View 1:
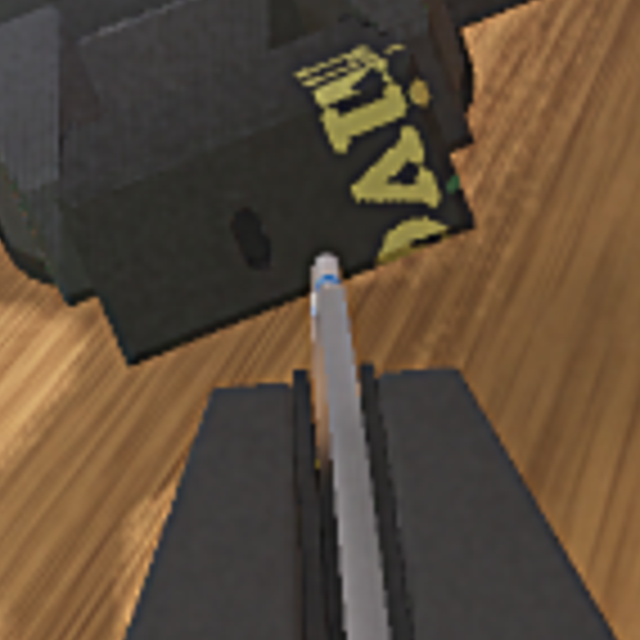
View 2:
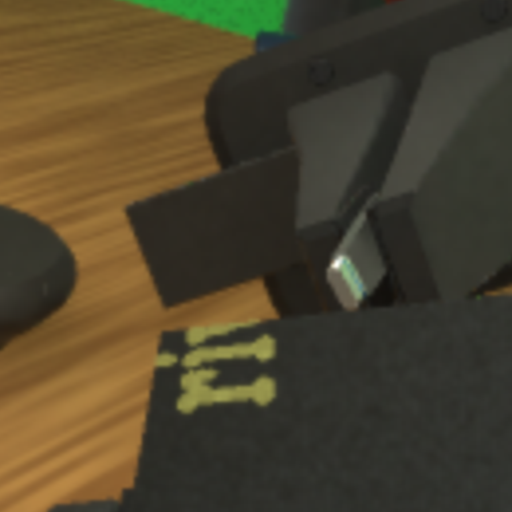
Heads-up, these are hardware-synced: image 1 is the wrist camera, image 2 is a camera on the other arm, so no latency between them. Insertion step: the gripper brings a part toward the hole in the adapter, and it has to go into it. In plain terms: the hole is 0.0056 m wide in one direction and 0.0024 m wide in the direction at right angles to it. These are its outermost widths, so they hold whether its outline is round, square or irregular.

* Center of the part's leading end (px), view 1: [324, 283]
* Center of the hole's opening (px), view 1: [253, 240]
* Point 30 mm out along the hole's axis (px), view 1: [288, 336]
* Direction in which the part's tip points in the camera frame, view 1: [-0.02, -0.46, 0.89]
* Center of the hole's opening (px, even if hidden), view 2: [395, 402]
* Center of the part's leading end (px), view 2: [342, 289]
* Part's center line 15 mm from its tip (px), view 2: [362, 258]
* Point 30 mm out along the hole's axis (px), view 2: [375, 261]
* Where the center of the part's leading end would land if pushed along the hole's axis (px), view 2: [352, 402]
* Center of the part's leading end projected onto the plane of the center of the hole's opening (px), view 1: [291, 219]
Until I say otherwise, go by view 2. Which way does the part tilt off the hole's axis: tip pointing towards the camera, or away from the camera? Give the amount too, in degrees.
13° towards
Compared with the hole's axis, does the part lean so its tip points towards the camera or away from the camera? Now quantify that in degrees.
13° towards
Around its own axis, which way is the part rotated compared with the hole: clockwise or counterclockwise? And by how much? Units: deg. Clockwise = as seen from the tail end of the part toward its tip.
24° clockwise
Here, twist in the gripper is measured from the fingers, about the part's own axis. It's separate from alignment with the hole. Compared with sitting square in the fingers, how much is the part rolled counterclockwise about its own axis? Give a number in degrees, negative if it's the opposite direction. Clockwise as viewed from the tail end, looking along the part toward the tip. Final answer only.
-9
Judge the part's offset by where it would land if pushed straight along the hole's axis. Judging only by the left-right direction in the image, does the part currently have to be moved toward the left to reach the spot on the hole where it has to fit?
No
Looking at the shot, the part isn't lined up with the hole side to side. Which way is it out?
Left
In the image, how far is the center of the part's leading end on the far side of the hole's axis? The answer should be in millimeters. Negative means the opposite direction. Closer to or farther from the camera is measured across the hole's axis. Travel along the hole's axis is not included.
-0.5
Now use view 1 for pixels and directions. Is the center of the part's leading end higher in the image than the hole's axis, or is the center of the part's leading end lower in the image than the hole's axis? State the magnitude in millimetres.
1.8 mm higher
